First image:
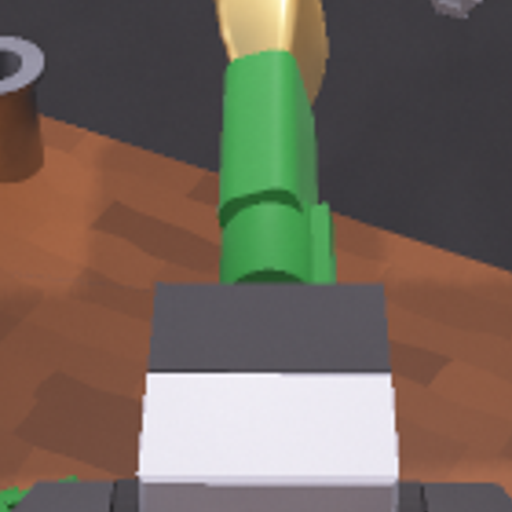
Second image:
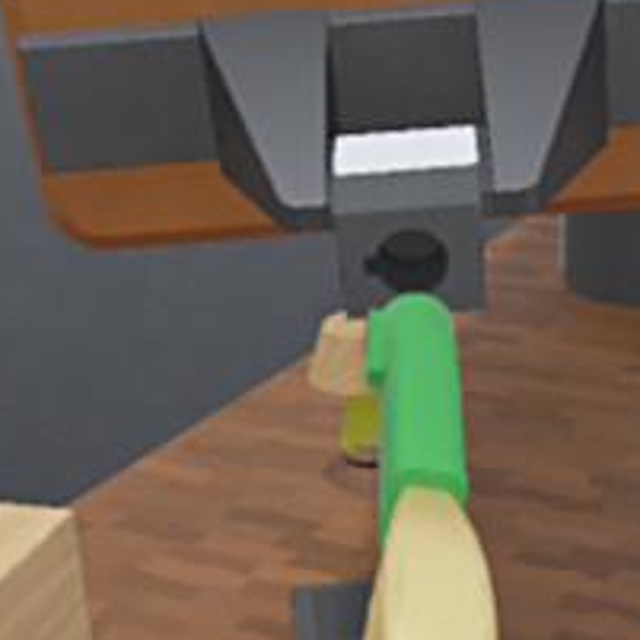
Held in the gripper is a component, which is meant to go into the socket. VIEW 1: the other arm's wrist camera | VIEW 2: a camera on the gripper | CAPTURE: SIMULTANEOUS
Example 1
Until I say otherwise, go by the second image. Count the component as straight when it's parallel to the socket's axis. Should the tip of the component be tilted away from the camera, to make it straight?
Yes
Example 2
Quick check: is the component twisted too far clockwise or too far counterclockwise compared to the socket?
clockwise
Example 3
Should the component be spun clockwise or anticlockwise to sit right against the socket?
anticlockwise
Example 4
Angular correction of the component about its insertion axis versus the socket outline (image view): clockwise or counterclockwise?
counterclockwise
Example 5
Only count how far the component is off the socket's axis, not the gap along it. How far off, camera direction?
3 mm too far from the camera.
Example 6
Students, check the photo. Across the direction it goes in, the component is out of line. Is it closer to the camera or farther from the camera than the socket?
Farther
